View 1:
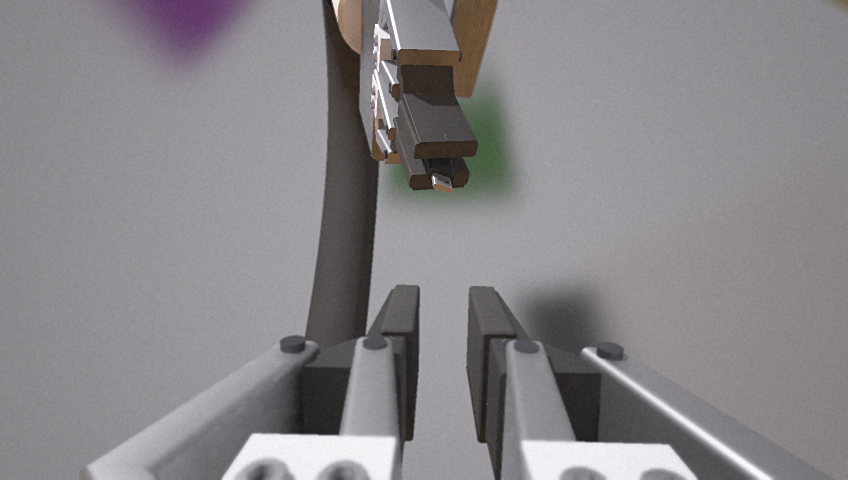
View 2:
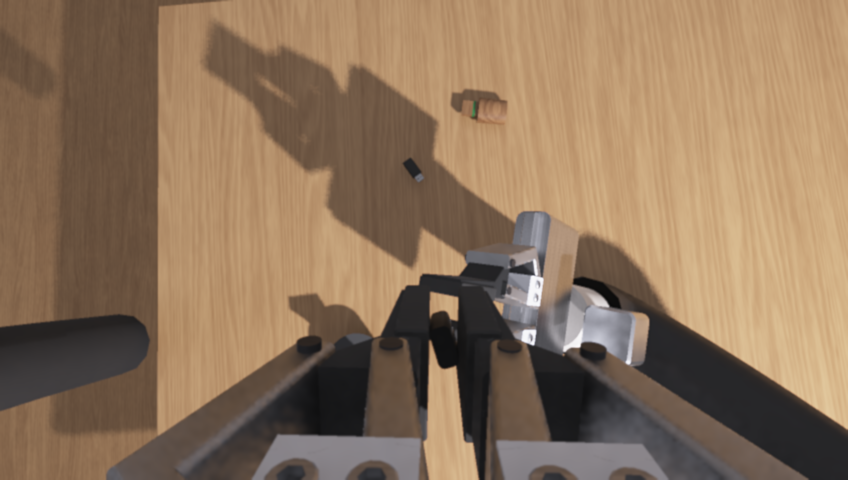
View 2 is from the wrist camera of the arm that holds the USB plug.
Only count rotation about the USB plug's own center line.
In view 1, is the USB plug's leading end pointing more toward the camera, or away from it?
Toward
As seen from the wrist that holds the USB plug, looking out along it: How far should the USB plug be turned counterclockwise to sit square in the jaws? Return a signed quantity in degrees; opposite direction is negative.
-18
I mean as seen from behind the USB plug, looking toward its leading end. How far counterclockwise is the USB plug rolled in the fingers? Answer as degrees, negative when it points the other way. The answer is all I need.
18
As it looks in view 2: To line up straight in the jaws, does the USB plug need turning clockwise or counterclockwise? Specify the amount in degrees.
18° clockwise
